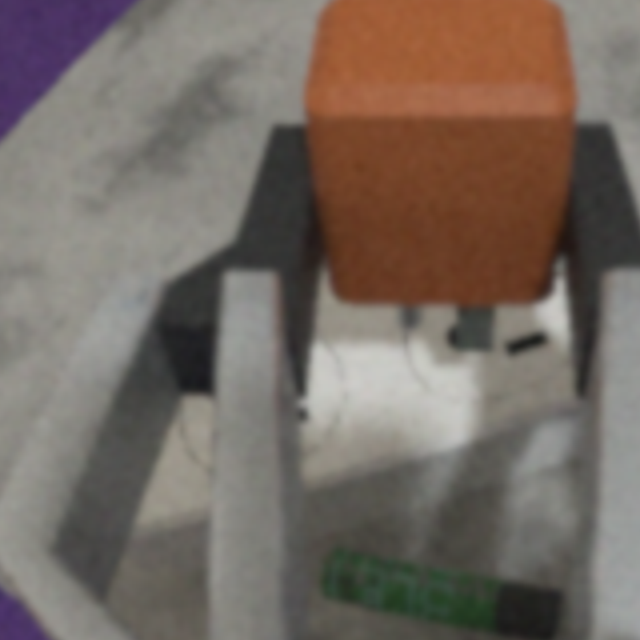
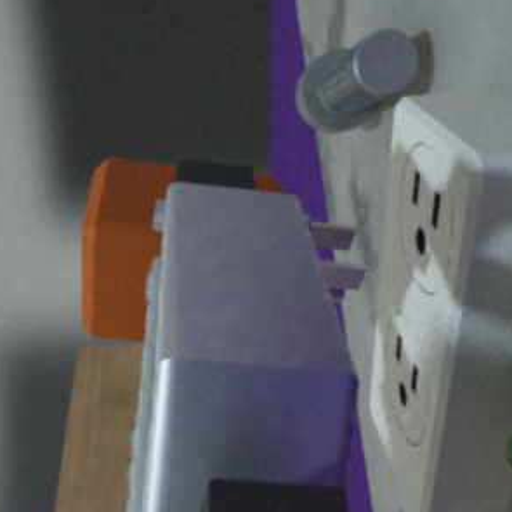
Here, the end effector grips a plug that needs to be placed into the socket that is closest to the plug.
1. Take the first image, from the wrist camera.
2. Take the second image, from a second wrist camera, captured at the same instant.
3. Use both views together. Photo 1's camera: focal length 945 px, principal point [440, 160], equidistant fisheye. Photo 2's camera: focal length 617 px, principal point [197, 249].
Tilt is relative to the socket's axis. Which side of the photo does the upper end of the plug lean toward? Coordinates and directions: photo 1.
The right.
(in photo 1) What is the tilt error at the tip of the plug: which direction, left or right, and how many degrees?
Left, 11.3°
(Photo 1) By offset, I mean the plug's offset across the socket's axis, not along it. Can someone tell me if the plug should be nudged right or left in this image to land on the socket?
It should be nudged right.
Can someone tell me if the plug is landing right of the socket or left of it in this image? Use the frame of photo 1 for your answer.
It's landing left of it.
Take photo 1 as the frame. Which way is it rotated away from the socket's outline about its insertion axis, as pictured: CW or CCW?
CW
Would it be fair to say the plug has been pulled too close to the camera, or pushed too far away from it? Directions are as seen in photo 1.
pulled
